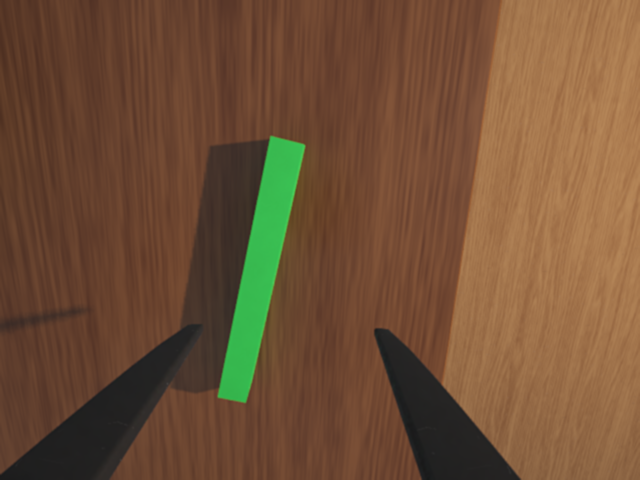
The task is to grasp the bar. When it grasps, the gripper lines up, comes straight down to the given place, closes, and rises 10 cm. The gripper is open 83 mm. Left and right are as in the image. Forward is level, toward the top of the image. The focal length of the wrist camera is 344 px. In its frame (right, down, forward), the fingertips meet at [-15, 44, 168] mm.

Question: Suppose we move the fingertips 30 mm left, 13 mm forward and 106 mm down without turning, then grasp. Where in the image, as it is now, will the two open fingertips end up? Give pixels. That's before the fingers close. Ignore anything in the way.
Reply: [206, 246] and [313, 249]

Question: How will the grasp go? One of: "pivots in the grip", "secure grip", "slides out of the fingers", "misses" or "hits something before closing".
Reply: secure grip
